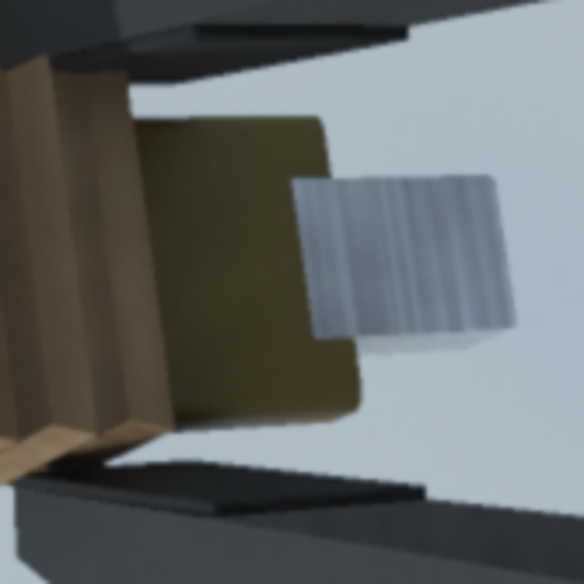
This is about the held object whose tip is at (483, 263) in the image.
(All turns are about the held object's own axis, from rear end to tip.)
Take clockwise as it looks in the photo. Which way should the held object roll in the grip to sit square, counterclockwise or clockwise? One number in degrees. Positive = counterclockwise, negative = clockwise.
-13
